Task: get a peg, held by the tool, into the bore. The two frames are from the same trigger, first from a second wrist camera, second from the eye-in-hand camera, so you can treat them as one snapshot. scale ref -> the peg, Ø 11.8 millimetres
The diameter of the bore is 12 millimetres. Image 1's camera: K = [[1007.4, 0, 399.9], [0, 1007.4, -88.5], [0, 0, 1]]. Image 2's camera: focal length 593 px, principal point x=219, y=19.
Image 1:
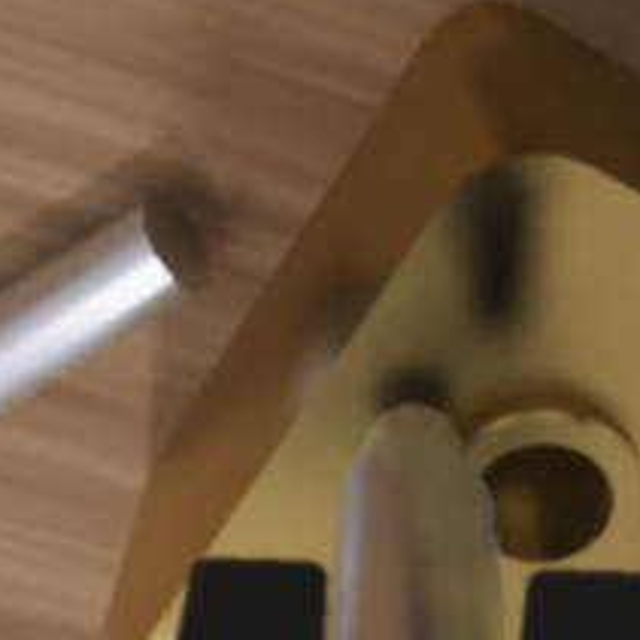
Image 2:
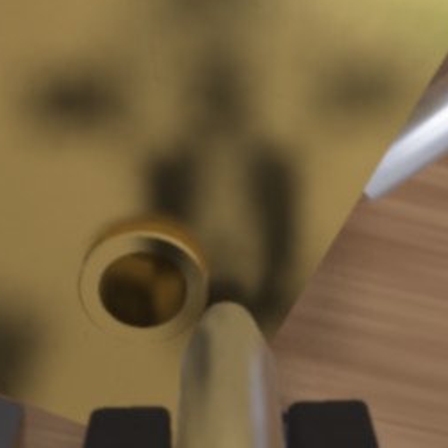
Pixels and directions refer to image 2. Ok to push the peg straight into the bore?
No. Shift the peg 1.2 cm left and 0.5 cm closer to the camera. Then guide it straight in.
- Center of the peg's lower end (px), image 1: x=411, y=442
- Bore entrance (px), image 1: x=541, y=504
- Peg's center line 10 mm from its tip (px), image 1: x=414, y=548
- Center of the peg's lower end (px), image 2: x=226, y=324
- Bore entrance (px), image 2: x=142, y=290
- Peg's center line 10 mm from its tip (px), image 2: x=228, y=386
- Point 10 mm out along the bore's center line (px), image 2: x=133, y=349
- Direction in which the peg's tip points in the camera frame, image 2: [-0.01, -0.25, 0.97]
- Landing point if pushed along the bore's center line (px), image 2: x=226, y=324
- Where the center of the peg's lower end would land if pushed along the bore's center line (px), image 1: x=411, y=440

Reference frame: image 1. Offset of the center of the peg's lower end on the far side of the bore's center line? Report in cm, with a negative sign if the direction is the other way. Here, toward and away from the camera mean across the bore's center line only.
-0.7
